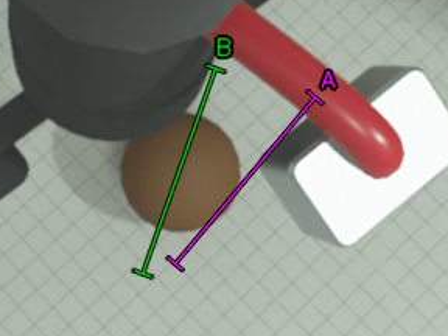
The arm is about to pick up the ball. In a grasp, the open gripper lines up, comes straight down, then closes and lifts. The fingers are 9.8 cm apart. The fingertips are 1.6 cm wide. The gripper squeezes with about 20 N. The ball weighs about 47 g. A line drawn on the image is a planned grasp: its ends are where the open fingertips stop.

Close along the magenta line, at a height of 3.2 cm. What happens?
A finger catches its edge, and pushes it aside.
